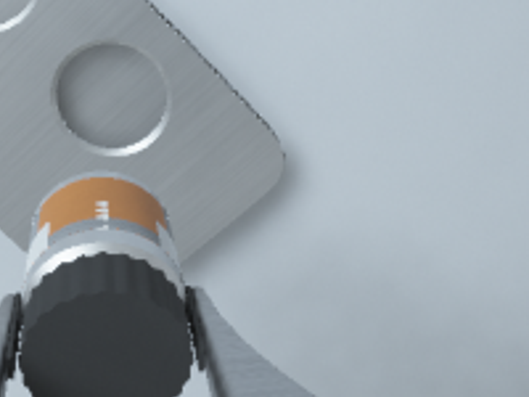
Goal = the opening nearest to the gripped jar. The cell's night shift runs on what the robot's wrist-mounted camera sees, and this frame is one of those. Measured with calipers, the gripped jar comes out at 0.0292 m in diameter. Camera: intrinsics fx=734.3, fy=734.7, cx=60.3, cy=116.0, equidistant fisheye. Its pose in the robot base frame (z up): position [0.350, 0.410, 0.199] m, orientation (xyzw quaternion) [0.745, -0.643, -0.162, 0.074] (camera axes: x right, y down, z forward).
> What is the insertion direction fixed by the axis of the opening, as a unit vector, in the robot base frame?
[0.00, 0.00, -1.00]
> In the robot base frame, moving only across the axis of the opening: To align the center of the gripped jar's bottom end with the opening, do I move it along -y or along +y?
+y
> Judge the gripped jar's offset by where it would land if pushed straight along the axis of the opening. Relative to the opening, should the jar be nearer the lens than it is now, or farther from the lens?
Nearer
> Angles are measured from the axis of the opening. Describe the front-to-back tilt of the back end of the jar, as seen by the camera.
Leaning toward the camera
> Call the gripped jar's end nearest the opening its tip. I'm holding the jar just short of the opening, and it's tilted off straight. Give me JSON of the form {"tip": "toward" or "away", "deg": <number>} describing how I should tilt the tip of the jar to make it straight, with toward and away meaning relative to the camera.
{"tip": "toward", "deg": 2}
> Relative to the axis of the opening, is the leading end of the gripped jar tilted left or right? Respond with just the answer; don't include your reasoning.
Left
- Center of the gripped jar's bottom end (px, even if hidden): (100, 230)
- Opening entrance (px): (110, 98)
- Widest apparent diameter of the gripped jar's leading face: 118 px
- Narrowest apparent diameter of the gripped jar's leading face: 104 px
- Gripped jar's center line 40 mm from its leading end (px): (105, 341)
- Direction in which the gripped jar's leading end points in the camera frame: [0.03, -0.32, 0.95]
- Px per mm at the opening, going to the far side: 3.5
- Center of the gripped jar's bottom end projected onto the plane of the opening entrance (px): (119, 142)
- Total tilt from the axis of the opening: 7°
